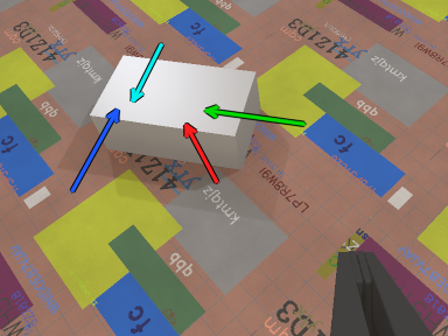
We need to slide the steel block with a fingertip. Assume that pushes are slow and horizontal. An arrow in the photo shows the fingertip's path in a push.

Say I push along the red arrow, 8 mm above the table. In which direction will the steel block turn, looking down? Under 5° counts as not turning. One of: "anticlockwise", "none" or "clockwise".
anticlockwise
